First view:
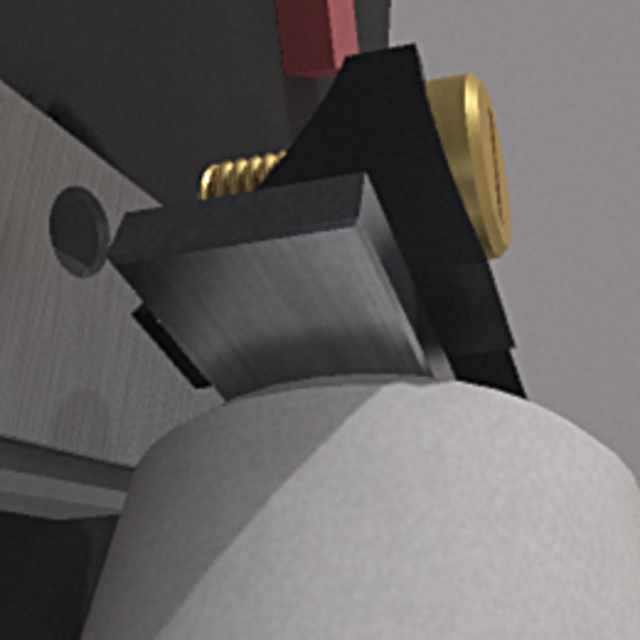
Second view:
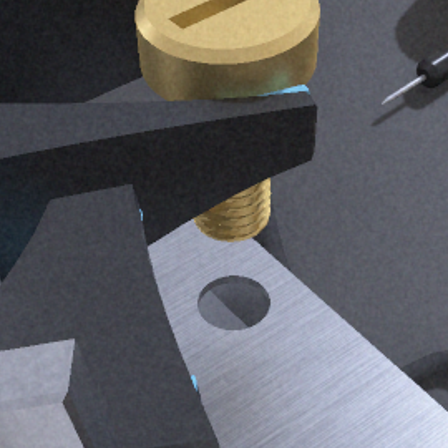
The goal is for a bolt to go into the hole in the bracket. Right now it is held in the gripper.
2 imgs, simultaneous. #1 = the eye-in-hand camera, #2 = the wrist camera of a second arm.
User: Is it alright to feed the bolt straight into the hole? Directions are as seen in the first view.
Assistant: Yes. It's lined up and straight, so guide it straight in.
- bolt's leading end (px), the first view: (220, 209)
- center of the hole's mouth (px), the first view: (81, 231)
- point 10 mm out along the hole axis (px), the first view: (132, 223)
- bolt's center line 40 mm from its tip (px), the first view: (446, 171)
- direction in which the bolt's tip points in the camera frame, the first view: [-0.98, 0.16, 0.15]
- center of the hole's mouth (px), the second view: (233, 302)
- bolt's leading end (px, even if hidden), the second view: (231, 216)
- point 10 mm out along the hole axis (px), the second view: (233, 272)
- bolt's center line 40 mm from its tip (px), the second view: (227, 44)
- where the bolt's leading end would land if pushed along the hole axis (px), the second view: (233, 302)
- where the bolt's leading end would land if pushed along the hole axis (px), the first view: (81, 232)
